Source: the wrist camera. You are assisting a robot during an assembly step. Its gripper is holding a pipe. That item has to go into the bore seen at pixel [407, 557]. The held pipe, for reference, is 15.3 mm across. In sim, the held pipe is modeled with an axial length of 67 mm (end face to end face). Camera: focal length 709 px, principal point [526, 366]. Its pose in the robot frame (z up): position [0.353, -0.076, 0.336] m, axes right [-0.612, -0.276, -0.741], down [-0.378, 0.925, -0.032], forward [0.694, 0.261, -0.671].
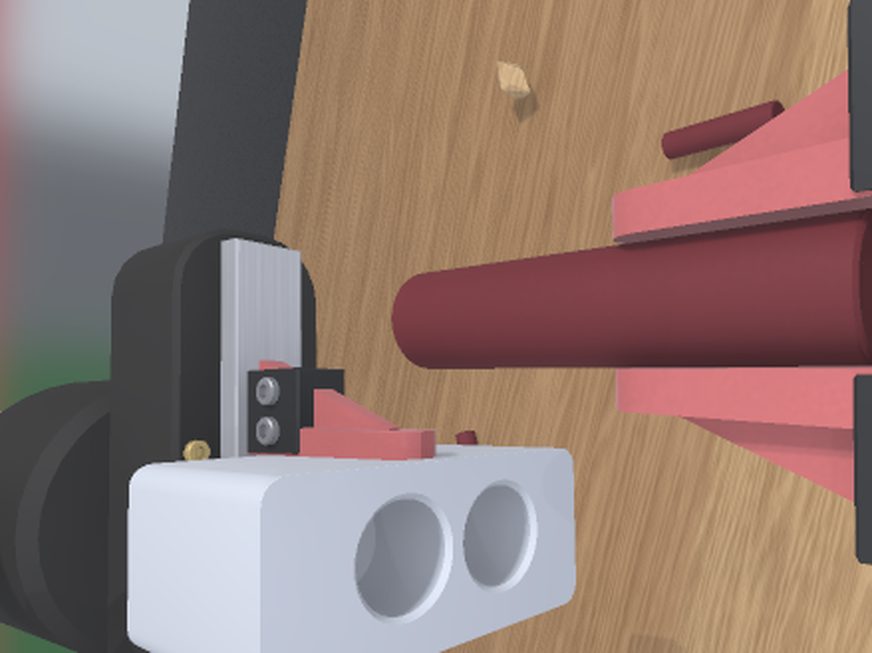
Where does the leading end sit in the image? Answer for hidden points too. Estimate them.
[430, 321]
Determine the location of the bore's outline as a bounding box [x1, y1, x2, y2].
[360, 499, 448, 617]
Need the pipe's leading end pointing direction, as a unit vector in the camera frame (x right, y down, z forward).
[-0.75, 0.01, 0.67]
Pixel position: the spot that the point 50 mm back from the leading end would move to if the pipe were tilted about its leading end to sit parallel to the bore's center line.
[728, 282]
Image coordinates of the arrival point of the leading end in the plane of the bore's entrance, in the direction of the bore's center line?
[402, 324]
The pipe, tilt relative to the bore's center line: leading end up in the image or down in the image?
Up
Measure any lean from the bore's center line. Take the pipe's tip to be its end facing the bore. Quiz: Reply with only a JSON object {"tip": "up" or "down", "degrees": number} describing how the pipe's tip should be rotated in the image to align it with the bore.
{"tip": "down", "degrees": 3}
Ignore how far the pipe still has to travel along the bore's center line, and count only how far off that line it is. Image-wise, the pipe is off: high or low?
High
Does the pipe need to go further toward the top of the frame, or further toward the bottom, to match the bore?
Further toward the bottom
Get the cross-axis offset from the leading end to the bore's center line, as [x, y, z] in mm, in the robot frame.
[-16.2, 34.6, -1.0]
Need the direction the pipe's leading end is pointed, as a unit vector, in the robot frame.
[0.92, 0.39, 0.11]
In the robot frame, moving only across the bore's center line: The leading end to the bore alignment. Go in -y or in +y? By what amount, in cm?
+y, 3.46 cm
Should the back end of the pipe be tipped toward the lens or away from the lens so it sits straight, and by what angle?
Away from the lens, 2°
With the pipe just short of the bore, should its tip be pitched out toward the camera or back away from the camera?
Out toward the camera
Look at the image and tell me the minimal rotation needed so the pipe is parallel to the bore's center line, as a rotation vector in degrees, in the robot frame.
[1, -2, 2]
